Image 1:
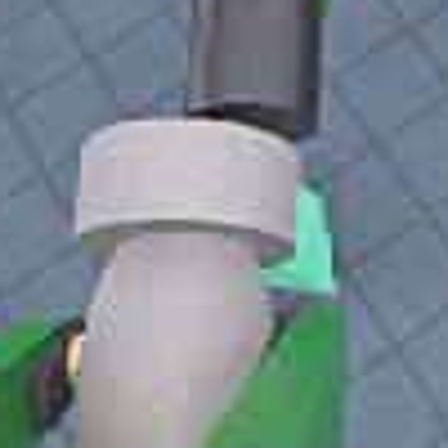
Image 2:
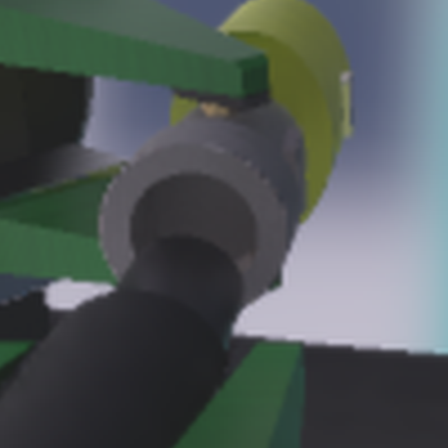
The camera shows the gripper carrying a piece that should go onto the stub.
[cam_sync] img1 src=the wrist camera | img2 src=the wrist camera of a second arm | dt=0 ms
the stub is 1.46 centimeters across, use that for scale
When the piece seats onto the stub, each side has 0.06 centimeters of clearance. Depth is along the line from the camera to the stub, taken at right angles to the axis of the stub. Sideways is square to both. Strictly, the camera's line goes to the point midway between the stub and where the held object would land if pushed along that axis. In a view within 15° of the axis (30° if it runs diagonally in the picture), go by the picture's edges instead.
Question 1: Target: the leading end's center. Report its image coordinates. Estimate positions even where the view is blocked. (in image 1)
[193, 153]
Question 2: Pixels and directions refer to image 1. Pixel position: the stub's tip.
[251, 126]
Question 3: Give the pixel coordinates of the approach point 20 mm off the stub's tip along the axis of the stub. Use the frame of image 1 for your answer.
[241, 304]
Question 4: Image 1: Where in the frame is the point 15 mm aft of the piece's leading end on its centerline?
[184, 286]
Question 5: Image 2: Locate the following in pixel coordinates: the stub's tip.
[185, 291]
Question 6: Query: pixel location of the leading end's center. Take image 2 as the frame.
[194, 233]
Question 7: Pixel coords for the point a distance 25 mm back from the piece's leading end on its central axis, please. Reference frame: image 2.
[232, 170]
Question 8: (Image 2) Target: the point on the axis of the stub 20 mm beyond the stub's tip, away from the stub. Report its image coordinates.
[217, 232]
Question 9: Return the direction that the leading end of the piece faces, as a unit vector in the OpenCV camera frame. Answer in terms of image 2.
[0.03, 0.28, -0.96]
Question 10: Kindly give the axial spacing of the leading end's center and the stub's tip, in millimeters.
2.6 mm
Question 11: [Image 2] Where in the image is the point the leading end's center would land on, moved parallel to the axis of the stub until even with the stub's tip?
[189, 241]
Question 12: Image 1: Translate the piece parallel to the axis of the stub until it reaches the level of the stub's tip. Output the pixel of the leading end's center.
[195, 131]
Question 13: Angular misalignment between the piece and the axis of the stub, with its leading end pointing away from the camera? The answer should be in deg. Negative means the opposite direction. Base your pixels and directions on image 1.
0
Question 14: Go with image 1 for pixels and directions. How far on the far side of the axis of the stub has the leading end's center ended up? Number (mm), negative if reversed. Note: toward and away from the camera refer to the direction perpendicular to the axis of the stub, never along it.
2.7
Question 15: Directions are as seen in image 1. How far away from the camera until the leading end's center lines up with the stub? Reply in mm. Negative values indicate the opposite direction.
-2.7
